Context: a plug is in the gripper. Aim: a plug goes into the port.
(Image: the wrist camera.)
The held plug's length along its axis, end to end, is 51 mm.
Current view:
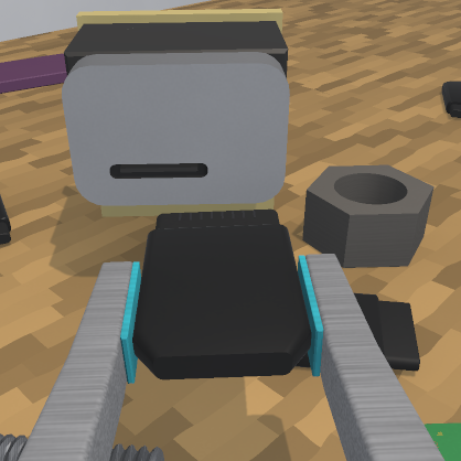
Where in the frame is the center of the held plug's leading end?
(217, 218)
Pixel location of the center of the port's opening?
(158, 171)
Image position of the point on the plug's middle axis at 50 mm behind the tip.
(222, 361)
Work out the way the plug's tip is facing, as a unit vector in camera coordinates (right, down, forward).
[-0.02, -0.57, 0.82]
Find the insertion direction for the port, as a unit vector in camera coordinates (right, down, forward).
[-0.02, -0.57, 0.82]
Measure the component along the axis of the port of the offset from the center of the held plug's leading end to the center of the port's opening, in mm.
40 mm
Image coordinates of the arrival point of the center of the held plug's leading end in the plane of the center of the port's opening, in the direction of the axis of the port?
(214, 151)
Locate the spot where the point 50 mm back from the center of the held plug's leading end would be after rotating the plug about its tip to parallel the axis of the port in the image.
(223, 361)
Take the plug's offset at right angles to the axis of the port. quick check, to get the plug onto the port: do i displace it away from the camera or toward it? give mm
away from the camera, 7 mm
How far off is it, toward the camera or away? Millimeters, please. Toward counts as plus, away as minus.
+7 mm
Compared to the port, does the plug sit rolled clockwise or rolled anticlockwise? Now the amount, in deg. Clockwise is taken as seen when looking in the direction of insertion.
Anticlockwise, 1.4 deg
